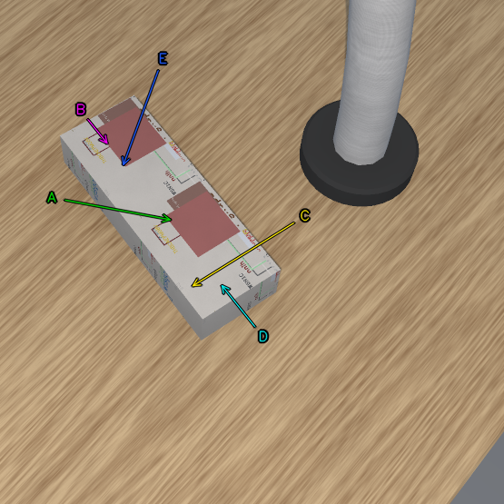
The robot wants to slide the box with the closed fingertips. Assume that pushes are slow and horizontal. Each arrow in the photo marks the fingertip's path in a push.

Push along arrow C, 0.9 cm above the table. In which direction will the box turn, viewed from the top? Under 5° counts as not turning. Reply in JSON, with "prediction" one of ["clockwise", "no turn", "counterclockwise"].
{"prediction": "clockwise"}
